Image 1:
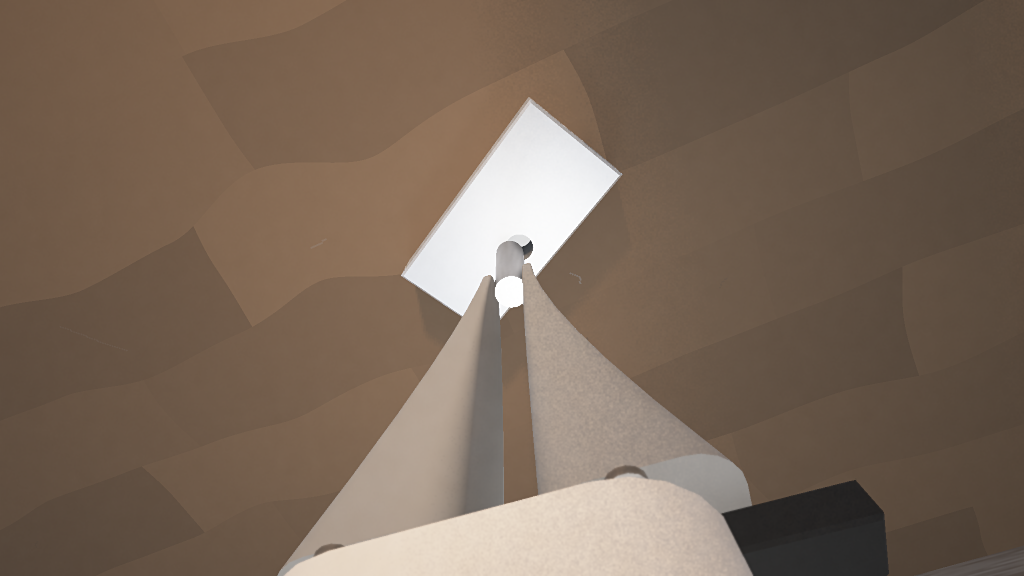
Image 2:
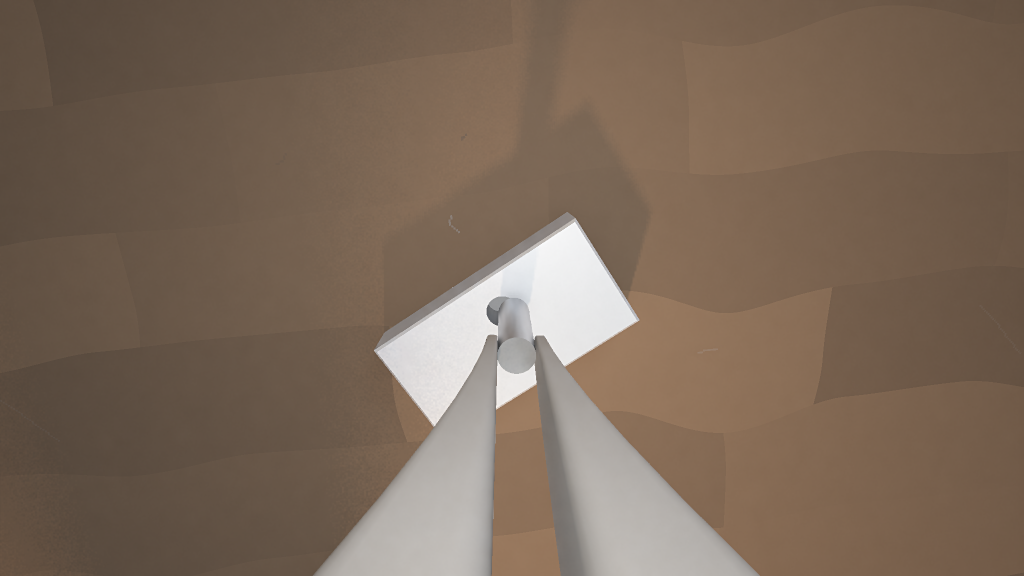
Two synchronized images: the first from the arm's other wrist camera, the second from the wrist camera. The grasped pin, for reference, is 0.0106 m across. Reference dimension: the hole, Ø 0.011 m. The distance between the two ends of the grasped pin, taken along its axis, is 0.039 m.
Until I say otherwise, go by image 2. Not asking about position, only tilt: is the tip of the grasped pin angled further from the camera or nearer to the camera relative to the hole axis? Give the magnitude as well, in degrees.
0 degrees
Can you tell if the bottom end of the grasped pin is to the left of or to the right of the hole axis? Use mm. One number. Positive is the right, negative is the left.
4.0
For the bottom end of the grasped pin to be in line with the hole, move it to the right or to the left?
left
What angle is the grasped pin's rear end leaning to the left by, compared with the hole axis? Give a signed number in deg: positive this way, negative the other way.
1
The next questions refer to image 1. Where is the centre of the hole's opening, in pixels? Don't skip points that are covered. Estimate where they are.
(519, 247)
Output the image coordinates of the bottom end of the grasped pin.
(509, 253)
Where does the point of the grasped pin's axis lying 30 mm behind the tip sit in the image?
(510, 281)
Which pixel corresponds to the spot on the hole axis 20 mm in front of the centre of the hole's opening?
(519, 265)
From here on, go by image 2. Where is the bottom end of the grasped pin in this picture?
(513, 312)
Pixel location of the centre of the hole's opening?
(502, 311)
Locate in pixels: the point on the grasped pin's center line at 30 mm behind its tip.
(515, 343)
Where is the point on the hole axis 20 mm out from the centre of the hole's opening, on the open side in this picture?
(503, 330)
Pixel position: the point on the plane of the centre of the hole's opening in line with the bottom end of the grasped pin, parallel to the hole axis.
(513, 310)
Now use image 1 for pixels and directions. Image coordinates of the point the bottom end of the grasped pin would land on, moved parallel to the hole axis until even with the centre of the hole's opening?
(509, 251)
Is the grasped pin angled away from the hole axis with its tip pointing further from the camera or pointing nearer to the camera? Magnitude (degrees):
further, 1 degree
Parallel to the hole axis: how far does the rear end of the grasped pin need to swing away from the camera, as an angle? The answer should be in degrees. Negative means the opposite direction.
1
